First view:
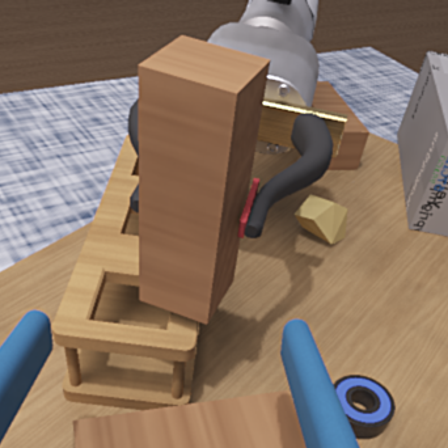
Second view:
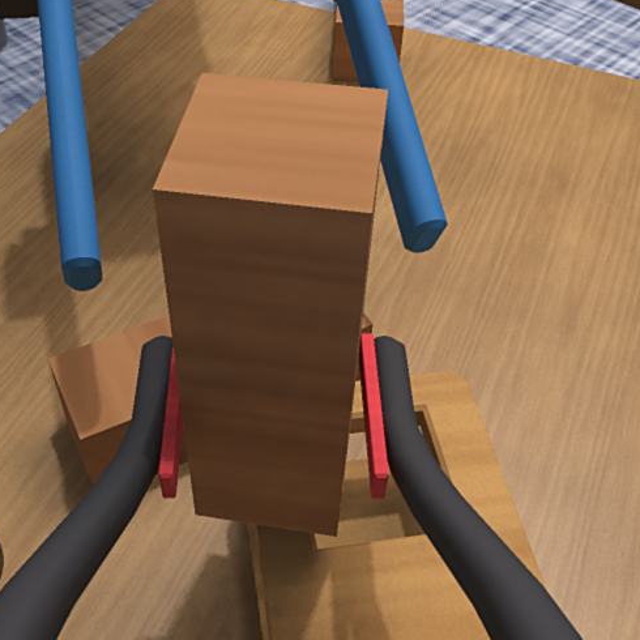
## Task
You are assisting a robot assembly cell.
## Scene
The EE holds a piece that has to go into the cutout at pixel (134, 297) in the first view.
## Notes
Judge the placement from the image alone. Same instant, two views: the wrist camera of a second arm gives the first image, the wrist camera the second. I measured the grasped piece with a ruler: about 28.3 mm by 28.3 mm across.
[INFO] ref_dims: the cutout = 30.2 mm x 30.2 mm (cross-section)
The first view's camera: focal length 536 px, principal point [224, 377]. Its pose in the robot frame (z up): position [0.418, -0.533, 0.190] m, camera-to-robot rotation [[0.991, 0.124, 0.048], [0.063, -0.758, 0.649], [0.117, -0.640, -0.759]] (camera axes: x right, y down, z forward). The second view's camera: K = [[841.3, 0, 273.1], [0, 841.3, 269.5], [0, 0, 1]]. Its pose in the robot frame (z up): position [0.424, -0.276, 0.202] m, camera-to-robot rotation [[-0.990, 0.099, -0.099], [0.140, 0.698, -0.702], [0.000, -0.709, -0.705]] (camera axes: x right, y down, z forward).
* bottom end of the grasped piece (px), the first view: [187, 290]
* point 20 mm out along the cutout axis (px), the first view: [134, 257]
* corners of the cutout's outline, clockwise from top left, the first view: [104, 269], [176, 278], [166, 328], [88, 318]
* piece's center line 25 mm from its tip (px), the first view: [192, 237]
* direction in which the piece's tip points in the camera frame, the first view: [-0.12, 0.64, 0.76]
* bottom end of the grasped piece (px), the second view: [277, 464]
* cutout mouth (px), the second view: [374, 472]
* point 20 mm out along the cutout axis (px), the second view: [382, 418]
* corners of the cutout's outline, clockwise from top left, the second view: [294, 423], [423, 407], [462, 527], [317, 546]
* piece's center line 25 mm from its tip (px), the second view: [277, 391]
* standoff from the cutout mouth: 8 mm
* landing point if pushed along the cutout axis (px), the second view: [276, 483]
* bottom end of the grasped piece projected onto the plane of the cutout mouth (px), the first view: [186, 304]
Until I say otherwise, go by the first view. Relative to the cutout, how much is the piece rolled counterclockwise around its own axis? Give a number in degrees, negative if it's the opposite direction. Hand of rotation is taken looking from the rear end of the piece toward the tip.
-18
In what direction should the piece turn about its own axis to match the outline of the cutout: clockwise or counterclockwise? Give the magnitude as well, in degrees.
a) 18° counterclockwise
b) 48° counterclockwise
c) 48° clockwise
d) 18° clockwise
a
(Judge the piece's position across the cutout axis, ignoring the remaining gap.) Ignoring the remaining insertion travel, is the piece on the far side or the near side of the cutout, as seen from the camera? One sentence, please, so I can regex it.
It is on the near side.
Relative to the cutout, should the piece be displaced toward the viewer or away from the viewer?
Away from the viewer
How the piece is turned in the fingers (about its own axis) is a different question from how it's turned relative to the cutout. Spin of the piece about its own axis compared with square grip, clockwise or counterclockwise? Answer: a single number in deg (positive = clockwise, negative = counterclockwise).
10
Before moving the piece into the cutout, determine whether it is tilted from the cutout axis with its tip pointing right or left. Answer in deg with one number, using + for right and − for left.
0
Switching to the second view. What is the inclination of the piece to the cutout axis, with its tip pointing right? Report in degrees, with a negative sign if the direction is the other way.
0
